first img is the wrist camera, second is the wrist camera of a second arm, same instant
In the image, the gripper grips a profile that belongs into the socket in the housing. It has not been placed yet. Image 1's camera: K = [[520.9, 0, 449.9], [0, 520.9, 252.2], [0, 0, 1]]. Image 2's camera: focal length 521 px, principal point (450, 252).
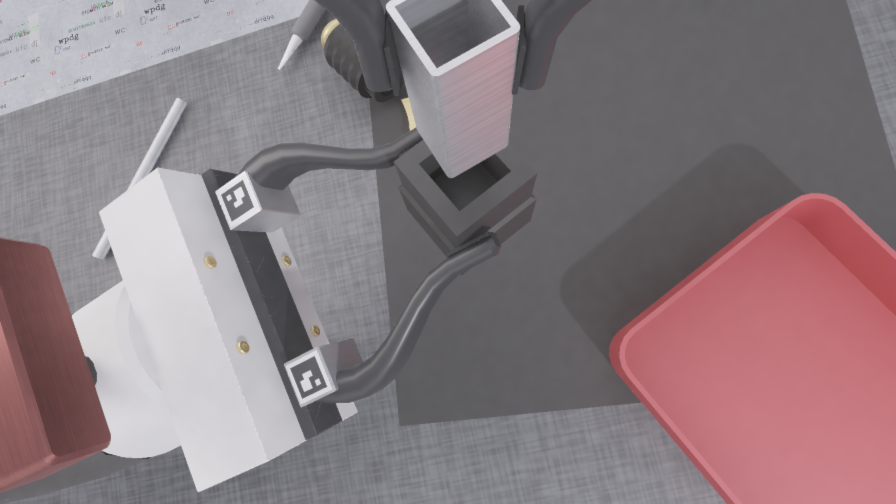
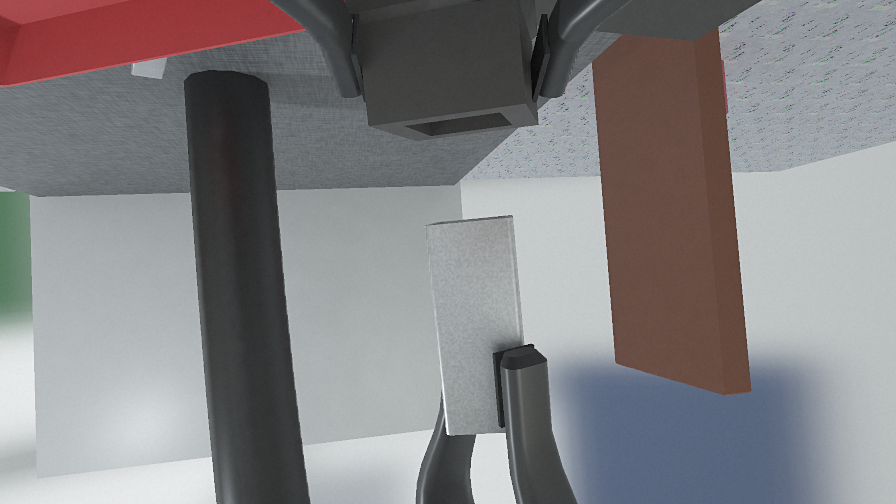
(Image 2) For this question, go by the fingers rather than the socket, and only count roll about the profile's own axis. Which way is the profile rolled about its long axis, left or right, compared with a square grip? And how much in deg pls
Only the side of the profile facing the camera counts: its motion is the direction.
31 degrees left
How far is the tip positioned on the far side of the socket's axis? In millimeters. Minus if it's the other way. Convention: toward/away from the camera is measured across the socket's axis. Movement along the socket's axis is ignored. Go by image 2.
-0.1
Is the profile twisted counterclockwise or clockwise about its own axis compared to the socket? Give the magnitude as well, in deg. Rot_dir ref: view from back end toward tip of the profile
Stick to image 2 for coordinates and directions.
8 degrees clockwise
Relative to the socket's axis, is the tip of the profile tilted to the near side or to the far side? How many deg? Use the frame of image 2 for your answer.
0 degrees
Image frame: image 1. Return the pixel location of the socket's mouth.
(464, 167)
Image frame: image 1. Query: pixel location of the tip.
(461, 135)
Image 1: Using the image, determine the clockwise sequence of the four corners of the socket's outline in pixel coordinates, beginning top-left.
(418, 163), (469, 125), (511, 171), (459, 211)
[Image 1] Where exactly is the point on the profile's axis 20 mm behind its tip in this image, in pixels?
(458, 97)
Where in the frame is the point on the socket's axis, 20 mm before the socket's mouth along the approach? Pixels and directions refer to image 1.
(462, 139)
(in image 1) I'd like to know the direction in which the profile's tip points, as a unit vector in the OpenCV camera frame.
[0.06, 0.26, 0.96]
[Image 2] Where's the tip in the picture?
(471, 220)
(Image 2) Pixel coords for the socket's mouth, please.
(461, 125)
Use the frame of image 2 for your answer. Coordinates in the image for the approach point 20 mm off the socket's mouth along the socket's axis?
(469, 209)
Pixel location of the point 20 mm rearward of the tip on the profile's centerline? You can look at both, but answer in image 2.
(478, 301)
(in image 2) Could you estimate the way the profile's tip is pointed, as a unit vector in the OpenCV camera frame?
[-0.10, -0.99, -0.09]
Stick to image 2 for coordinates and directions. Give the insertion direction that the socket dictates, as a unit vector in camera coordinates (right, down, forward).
[-0.10, -0.99, -0.09]
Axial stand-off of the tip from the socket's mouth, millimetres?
22.5 mm
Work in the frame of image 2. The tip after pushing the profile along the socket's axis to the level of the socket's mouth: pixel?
(461, 125)
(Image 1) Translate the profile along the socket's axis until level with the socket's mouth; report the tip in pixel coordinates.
(464, 167)
